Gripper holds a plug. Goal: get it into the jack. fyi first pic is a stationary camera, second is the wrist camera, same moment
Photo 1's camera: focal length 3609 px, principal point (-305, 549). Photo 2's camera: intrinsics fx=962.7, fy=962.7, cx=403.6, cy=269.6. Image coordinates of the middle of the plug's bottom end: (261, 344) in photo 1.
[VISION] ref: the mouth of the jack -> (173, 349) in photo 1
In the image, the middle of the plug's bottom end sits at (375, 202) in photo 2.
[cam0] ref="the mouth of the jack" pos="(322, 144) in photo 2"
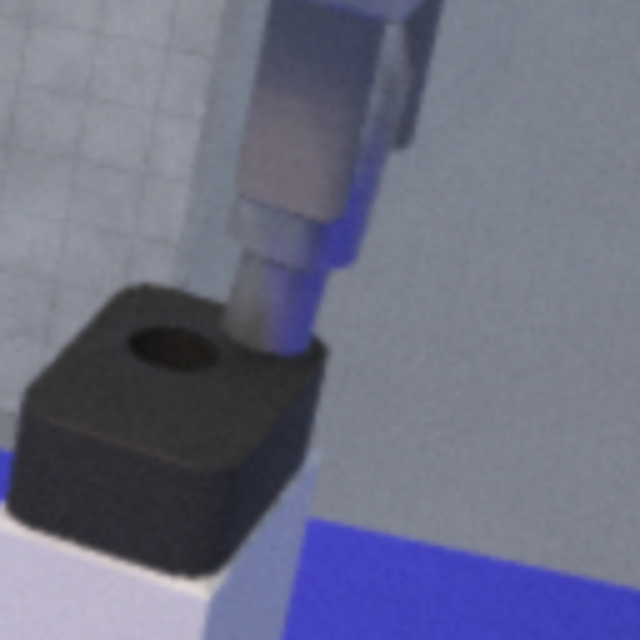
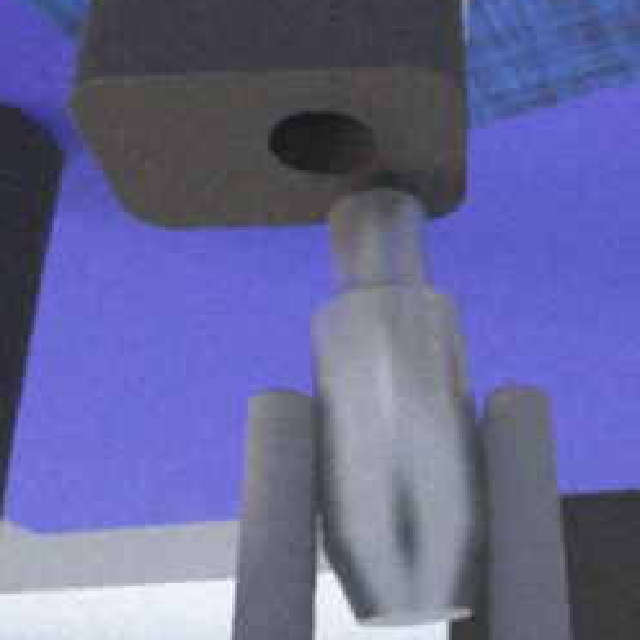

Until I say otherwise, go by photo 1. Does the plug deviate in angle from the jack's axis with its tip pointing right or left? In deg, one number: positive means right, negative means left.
-4
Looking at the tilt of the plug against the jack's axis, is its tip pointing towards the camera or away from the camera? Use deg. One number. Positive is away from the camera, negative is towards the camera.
-4
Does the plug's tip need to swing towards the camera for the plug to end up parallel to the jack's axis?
no
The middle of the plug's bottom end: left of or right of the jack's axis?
right
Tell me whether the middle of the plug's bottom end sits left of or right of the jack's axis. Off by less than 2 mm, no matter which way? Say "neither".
right
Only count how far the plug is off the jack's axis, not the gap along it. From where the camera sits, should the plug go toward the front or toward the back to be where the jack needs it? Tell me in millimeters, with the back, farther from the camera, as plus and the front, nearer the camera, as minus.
-2.4 mm
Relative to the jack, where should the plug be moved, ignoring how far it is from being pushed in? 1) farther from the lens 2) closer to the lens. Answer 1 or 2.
2
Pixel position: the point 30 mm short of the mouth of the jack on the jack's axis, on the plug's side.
(217, 121)
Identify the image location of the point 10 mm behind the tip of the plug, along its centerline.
(283, 269)
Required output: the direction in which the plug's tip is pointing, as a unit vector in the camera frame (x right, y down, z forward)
[-0.17, 0.86, 0.49]
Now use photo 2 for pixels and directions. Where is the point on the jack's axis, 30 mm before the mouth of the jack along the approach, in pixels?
(311, 421)
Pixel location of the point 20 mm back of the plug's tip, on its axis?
(391, 373)
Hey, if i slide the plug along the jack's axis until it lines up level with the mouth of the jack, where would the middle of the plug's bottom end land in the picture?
(375, 191)
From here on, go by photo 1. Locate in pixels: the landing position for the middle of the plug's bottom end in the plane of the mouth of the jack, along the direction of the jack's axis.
(259, 355)
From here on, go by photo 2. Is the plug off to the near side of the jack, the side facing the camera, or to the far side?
far
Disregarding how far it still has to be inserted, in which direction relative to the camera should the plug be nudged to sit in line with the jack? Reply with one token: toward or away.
toward
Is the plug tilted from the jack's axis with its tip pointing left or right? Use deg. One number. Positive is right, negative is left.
-5
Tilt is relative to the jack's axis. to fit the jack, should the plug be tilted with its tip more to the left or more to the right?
right
